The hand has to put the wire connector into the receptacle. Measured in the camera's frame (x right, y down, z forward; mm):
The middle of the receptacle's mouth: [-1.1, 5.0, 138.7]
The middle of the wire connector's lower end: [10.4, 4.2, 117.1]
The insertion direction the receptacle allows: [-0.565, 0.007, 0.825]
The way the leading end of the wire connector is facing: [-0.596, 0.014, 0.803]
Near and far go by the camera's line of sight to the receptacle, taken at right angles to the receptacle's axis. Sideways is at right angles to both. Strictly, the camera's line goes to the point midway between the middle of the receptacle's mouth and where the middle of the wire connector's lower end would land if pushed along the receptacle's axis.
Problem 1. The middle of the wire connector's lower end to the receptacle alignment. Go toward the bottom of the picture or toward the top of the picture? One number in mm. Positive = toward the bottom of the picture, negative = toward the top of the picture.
0
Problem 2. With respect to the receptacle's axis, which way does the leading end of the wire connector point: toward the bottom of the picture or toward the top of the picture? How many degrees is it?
1° down
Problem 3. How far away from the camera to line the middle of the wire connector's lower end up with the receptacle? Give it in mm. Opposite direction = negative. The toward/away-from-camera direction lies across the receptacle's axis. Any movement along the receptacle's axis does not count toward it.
3
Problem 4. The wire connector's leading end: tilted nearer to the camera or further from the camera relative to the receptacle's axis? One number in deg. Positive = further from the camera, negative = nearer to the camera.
-2
